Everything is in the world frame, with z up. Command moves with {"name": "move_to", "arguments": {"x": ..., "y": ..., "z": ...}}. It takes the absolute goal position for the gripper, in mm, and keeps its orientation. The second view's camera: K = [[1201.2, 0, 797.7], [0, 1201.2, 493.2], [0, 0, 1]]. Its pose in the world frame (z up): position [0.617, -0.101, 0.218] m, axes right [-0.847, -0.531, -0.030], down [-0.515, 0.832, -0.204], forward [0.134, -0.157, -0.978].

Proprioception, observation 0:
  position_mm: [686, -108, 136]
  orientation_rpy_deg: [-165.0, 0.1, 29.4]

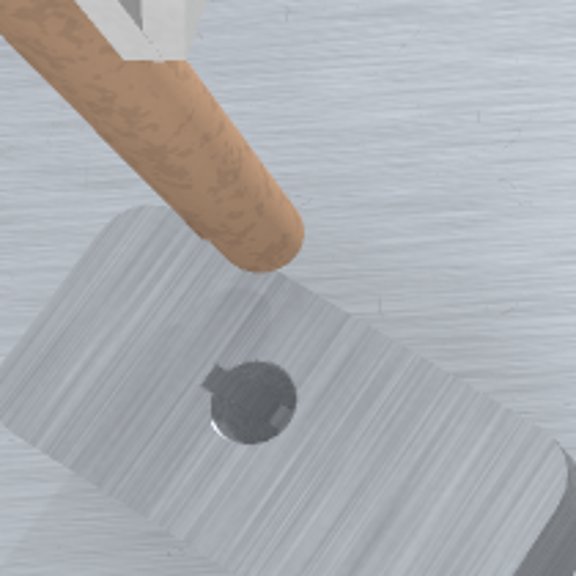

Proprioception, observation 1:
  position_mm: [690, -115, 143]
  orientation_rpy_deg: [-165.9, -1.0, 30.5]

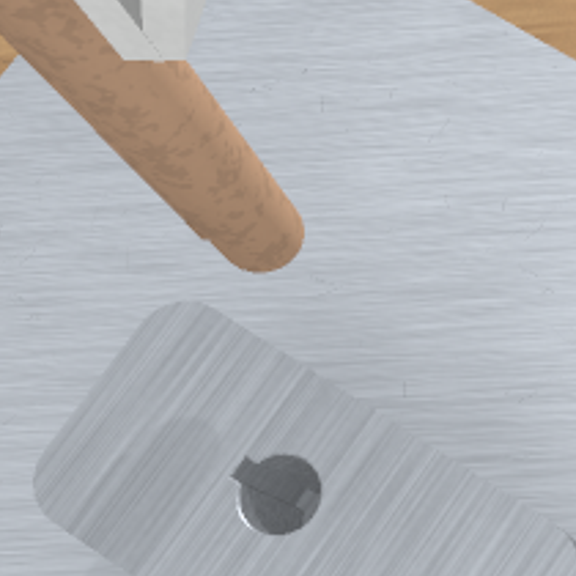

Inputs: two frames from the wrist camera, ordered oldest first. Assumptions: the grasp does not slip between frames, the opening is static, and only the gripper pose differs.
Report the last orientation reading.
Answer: [-165.9, -1.0, 30.5]
